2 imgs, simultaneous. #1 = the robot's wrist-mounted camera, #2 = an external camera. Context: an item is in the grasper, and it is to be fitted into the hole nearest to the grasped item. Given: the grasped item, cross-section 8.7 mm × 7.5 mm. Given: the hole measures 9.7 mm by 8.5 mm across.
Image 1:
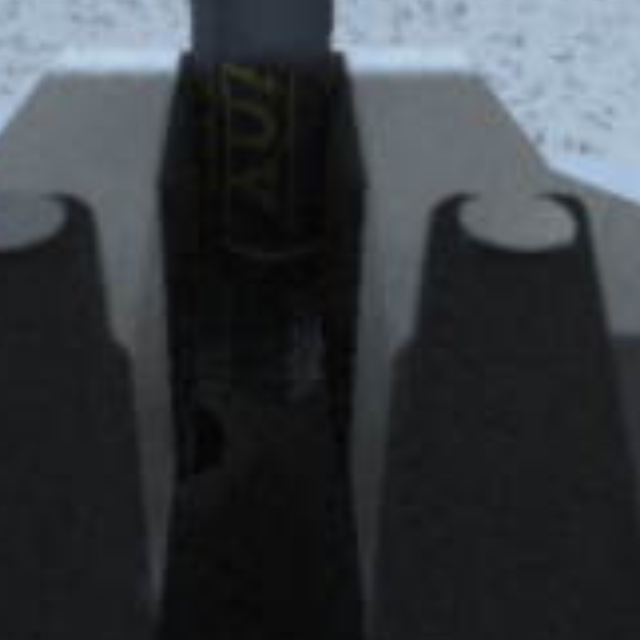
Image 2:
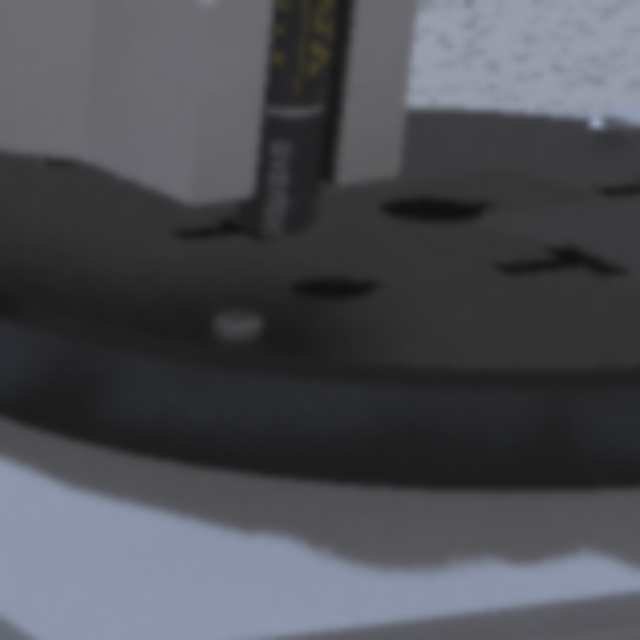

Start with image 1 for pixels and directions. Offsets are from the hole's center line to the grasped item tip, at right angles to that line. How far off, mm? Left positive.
-7.6 mm

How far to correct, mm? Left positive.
7.6 mm

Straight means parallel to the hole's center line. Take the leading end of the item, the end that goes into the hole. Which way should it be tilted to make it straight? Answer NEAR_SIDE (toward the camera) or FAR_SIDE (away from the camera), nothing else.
FAR_SIDE

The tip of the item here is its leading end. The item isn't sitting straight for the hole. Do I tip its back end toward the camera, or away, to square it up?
Toward

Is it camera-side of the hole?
Yes.

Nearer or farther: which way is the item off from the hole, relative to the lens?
Nearer

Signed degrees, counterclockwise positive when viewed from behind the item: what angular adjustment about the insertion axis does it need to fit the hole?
-7.7

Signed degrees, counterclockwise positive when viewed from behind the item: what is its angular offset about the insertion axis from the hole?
+7.7
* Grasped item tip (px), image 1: [270, 370]
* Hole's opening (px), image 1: [172, 435]
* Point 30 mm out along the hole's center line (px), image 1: [151, 103]
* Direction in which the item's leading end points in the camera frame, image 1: [0.00, 0.86, 0.52]
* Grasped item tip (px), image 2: [272, 224]
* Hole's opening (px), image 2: [330, 287]
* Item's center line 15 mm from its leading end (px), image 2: [287, 79]
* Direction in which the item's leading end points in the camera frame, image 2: [-0.05, 0.87, 0.49]
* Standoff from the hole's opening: 7.5 mm
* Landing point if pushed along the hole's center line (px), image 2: [268, 296]
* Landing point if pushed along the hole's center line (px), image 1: [269, 439]
